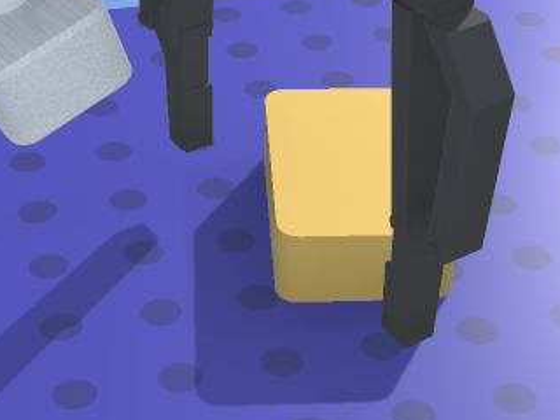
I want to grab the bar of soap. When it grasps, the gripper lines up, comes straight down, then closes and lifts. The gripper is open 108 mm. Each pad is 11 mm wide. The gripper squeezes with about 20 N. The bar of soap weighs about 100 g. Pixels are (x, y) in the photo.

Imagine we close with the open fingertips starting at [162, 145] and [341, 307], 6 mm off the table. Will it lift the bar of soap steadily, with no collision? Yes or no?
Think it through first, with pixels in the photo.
Way in: clear.
The fingers overlap it by 20 mm from their tips.
They meet a corner or a slope.
That's too steep for friction to hold.
Answer: No
